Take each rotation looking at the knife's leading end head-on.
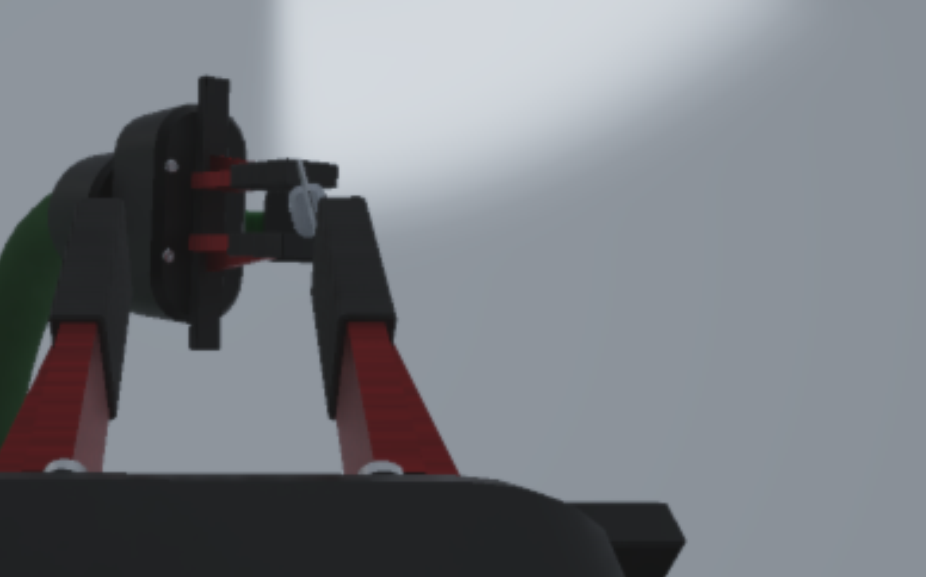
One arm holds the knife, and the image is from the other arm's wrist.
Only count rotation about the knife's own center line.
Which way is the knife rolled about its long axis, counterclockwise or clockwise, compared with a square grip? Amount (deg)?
17° counterclockwise
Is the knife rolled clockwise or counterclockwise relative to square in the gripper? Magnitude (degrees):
17° counterclockwise
